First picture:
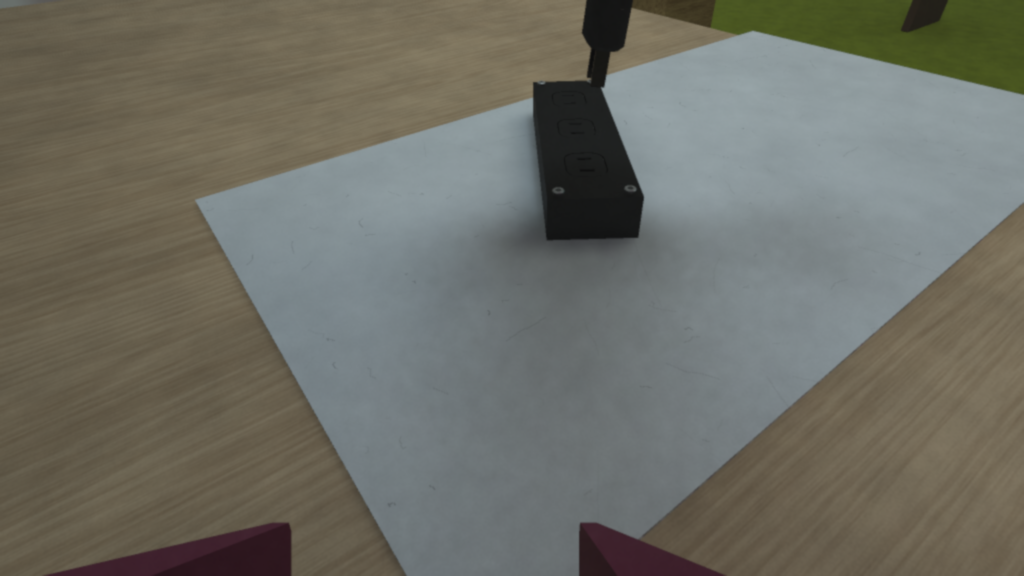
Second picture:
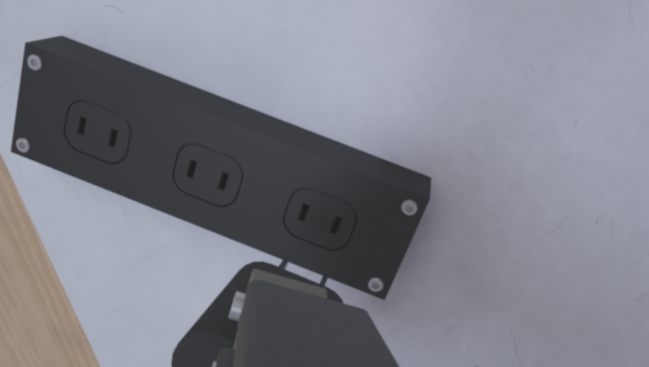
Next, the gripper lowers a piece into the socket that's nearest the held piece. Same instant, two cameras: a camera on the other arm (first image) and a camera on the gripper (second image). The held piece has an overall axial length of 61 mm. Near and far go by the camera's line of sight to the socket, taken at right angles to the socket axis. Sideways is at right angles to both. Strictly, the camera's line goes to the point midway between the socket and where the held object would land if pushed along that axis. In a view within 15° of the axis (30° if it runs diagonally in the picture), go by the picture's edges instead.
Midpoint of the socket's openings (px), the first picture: [585, 164]
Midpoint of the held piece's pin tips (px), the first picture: [595, 82]
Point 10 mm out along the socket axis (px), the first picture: [586, 145]
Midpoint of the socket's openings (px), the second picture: [319, 219]
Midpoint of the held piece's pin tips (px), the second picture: [303, 274]
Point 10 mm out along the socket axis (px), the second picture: [314, 230]
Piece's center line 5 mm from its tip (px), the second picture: [300, 280]
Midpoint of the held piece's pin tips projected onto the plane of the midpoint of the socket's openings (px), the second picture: [328, 218]
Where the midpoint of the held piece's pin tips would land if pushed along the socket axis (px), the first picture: [589, 166]

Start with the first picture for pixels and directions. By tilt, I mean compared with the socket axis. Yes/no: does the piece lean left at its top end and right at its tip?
no

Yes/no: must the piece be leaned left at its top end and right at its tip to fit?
yes

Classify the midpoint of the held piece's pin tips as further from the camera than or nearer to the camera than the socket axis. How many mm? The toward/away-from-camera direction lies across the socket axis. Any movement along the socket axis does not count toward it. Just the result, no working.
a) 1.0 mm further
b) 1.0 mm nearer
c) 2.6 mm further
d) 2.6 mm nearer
d

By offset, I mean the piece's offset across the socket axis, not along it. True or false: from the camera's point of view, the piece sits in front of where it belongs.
True

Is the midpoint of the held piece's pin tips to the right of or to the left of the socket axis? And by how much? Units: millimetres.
2.0 mm right

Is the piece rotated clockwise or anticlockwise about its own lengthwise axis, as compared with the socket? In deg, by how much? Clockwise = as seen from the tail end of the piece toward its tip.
0 deg

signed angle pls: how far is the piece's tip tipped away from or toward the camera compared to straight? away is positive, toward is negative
-3°

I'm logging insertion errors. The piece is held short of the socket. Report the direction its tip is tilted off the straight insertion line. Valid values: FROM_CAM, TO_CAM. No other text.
TO_CAM
